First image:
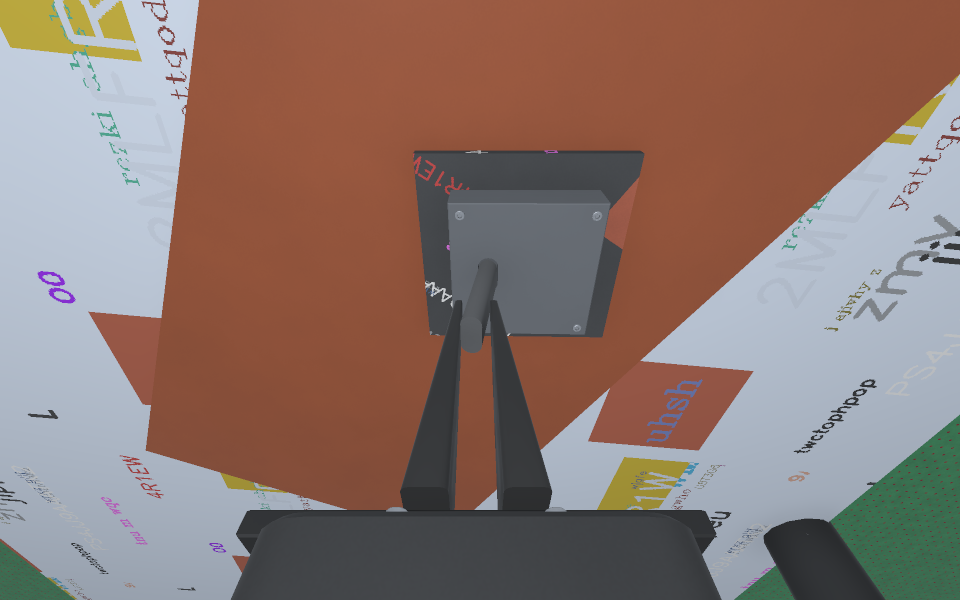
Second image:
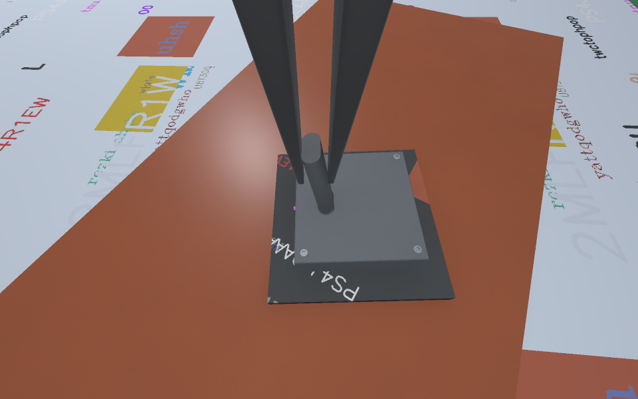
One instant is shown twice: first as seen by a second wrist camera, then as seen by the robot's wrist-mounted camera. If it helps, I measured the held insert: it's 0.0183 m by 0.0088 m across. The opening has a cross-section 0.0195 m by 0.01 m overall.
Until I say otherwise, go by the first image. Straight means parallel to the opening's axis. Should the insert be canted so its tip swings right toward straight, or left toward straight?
Left
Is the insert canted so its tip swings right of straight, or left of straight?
Right
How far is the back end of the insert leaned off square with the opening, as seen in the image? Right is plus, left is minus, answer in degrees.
-8°
